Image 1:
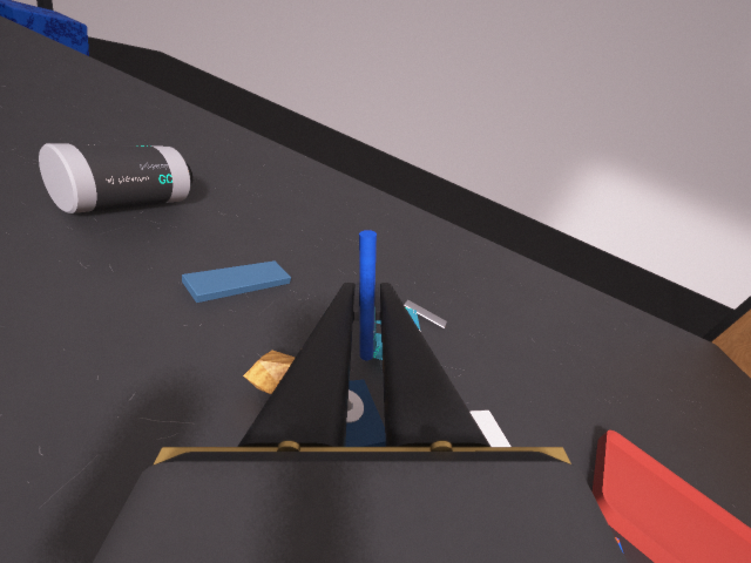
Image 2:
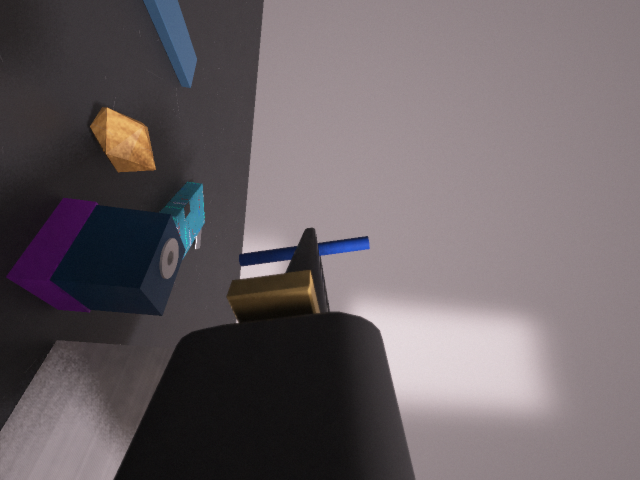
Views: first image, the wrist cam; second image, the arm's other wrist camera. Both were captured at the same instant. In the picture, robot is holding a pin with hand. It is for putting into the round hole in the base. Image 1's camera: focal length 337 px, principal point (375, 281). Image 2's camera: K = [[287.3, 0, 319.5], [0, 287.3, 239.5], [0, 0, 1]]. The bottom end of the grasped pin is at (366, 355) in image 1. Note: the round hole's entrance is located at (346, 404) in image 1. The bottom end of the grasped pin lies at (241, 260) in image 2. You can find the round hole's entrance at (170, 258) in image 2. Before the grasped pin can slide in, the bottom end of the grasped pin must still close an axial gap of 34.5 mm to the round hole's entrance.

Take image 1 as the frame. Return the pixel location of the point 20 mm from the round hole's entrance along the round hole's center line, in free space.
(357, 381)

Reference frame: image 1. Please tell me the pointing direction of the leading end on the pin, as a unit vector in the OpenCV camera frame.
[-0.02, 0.83, 0.55]

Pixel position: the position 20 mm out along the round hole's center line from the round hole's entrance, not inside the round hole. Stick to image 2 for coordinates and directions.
(211, 262)

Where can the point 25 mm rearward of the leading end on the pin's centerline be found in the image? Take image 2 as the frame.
(286, 253)

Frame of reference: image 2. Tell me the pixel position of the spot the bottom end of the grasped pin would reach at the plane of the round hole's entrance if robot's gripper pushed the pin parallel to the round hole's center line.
(174, 252)

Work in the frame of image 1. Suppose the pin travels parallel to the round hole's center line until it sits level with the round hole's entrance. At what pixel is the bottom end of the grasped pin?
(346, 397)

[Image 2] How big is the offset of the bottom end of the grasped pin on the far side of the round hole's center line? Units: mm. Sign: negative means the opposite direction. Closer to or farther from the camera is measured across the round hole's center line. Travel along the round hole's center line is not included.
+3.9

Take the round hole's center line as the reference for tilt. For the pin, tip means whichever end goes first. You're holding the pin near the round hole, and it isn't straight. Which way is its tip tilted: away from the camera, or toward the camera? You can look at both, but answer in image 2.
away

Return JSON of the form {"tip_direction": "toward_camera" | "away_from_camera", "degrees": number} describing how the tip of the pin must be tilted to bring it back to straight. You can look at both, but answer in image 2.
{"tip_direction": "toward_camera", "degrees": 13}

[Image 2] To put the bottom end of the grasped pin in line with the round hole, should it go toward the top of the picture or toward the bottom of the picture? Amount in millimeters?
Down, 3.2 mm

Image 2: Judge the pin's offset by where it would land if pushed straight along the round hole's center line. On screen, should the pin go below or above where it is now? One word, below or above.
below

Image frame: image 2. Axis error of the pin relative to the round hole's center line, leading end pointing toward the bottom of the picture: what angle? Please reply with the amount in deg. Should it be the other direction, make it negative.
+14

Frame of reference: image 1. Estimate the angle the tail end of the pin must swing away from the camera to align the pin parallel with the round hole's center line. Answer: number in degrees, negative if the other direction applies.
+7

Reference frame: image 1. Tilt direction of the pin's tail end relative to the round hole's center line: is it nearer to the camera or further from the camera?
Nearer
